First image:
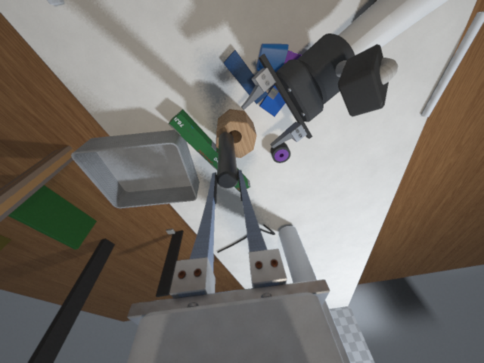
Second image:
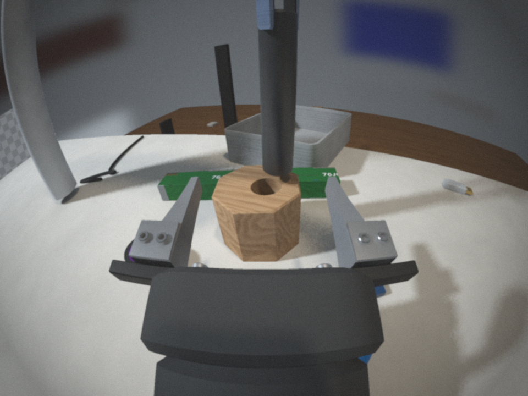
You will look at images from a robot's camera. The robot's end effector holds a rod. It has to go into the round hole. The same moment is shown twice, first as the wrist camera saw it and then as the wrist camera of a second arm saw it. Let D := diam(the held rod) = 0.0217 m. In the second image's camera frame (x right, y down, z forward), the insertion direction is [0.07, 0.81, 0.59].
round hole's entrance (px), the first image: (234, 136)
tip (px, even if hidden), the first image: (226, 138)
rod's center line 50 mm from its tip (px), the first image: (226, 155)
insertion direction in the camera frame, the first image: [-0.06, -0.66, 0.75]
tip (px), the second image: (277, 169)
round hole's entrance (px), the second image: (266, 186)
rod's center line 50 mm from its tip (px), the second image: (278, 101)
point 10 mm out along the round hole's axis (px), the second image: (265, 173)
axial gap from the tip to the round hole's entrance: 7.6 mm
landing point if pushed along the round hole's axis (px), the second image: (278, 178)
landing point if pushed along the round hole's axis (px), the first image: (226, 136)
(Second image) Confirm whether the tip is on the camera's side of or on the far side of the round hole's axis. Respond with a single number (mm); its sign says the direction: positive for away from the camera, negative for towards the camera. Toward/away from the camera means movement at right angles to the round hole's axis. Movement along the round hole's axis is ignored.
9.4
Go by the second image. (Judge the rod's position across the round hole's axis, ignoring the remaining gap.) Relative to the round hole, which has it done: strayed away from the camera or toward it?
away
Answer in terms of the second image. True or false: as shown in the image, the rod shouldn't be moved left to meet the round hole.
False
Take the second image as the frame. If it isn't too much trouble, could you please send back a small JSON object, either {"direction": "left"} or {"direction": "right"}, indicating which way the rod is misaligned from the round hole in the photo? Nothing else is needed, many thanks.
{"direction": "right"}
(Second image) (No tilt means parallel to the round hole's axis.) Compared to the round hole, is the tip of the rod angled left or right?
Left.
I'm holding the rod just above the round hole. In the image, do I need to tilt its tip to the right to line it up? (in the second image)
Yes
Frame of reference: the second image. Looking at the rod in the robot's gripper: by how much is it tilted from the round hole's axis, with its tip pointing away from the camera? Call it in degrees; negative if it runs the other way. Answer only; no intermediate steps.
4.1
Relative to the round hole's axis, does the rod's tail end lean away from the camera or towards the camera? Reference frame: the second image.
towards
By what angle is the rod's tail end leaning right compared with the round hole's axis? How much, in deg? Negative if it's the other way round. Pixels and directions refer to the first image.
1.5
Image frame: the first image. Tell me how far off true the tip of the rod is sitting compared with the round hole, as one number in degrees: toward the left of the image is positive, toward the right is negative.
1.5°
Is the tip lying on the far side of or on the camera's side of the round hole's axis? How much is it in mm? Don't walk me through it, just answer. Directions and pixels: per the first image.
camera's side, 0.7 mm
